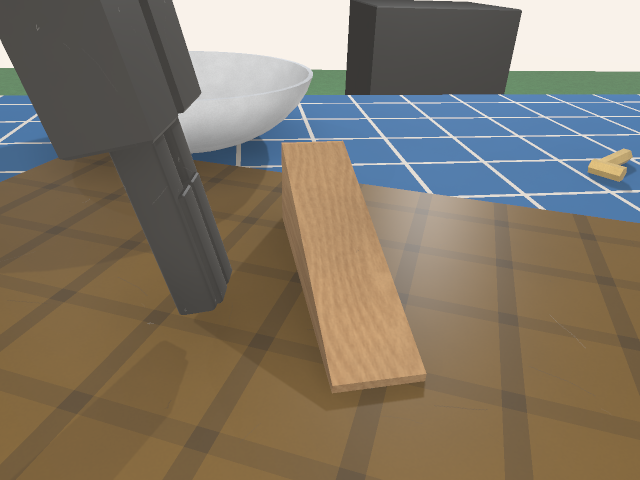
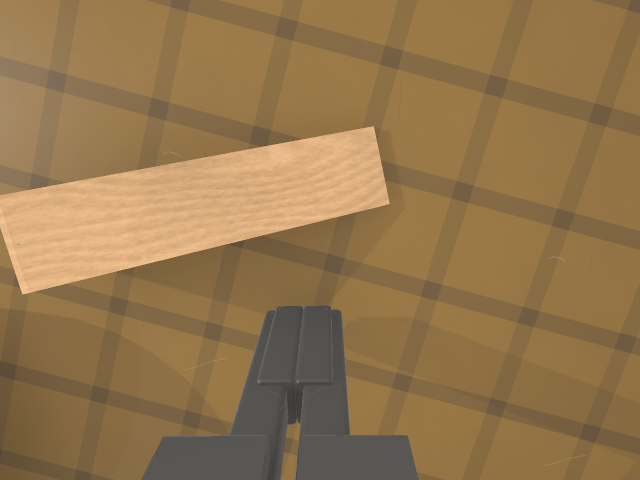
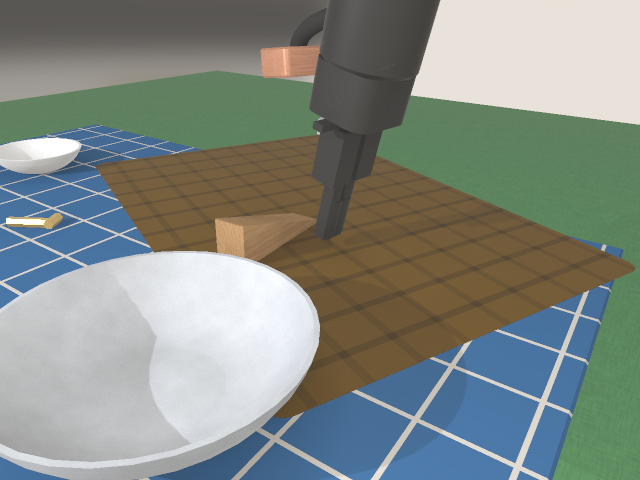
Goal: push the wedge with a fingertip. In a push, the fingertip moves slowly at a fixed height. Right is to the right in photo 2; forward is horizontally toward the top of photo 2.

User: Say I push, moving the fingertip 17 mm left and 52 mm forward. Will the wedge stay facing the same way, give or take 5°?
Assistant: No

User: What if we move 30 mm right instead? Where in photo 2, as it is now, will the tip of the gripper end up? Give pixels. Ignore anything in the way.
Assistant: (388, 324)
